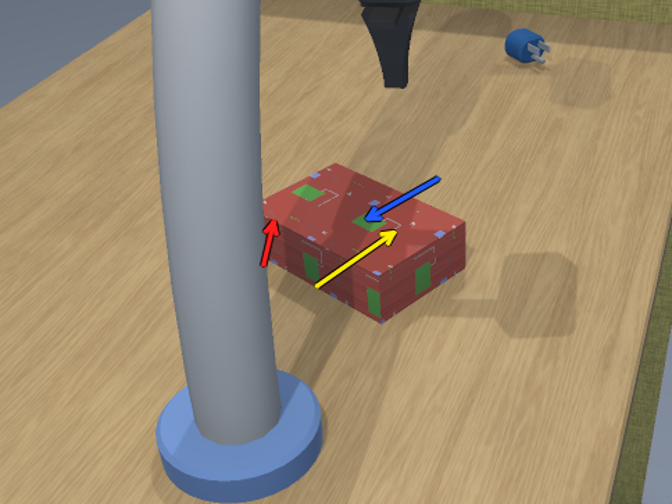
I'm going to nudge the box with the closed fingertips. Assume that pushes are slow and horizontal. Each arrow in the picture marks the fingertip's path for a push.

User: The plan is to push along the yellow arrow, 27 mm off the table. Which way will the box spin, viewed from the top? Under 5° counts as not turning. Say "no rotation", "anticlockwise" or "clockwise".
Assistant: anticlockwise
